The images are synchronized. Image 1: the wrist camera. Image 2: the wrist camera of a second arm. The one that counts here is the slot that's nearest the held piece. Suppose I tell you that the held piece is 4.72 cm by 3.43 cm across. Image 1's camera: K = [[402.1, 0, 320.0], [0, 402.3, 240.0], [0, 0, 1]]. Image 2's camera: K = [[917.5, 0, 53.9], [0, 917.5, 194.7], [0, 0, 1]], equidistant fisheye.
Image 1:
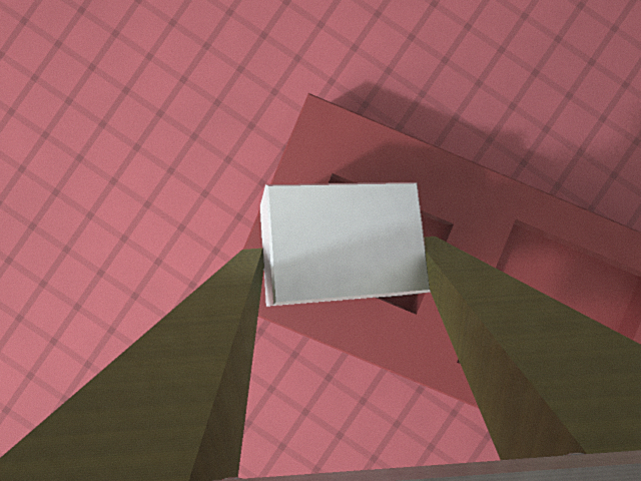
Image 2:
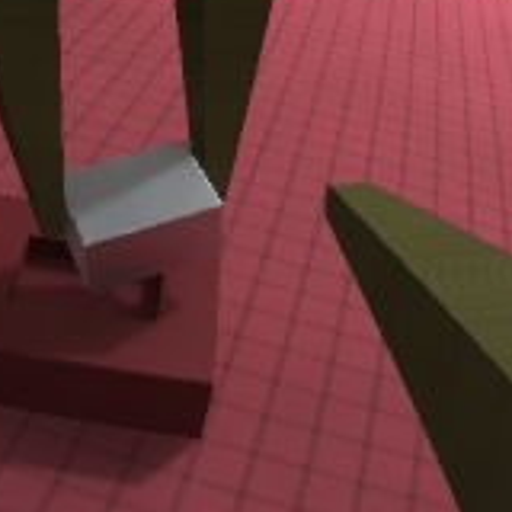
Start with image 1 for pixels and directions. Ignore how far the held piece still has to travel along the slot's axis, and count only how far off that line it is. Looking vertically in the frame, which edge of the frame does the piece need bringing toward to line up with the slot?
The top edge
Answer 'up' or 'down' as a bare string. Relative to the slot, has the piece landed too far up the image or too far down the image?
down
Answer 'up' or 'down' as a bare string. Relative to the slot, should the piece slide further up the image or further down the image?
up
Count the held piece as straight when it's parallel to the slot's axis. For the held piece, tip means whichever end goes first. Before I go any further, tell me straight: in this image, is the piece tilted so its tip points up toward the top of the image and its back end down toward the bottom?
No
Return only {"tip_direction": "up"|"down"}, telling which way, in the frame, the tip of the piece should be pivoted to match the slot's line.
{"tip_direction": "up"}
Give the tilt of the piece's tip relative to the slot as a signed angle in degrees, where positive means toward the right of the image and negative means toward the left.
-12°
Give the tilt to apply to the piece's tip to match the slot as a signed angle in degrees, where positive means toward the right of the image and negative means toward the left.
+12°
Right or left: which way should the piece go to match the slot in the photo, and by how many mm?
Right, 17 mm
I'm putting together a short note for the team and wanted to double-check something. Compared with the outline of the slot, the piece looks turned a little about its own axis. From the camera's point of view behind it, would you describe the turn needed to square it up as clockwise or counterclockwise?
Clockwise
